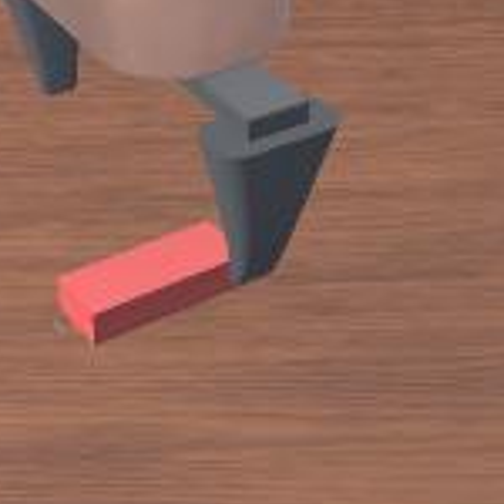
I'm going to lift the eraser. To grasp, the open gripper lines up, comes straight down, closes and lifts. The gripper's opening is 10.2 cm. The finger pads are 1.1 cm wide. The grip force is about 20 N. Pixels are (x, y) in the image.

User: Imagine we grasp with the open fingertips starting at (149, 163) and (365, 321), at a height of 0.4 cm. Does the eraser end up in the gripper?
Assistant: No.
